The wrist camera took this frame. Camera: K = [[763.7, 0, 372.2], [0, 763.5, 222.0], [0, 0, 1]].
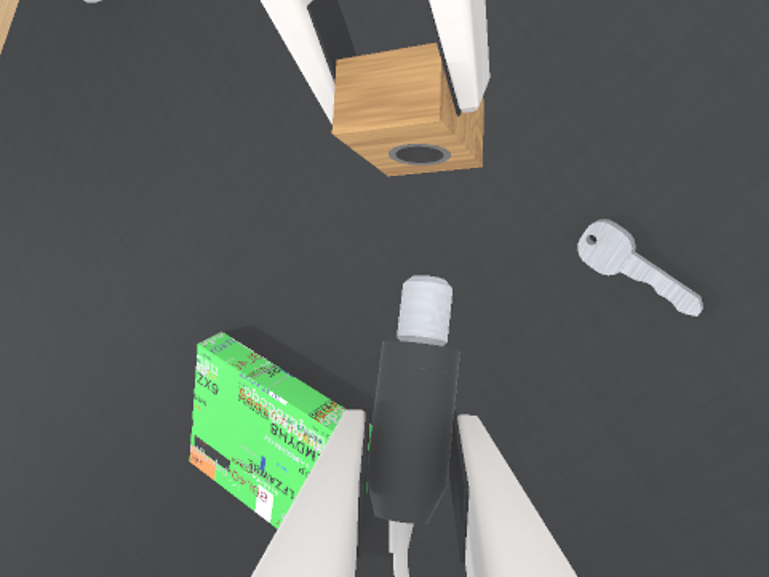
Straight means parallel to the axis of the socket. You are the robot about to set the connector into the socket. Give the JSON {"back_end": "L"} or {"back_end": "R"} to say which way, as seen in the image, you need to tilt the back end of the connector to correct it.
{"back_end": "R"}
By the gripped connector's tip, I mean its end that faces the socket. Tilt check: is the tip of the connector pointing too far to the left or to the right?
right
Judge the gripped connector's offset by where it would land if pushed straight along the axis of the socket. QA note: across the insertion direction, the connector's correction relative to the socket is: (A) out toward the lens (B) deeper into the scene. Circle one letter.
B
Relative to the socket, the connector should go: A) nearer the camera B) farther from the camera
B
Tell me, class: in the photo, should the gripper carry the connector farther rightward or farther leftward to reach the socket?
It should carry it farther leftward.
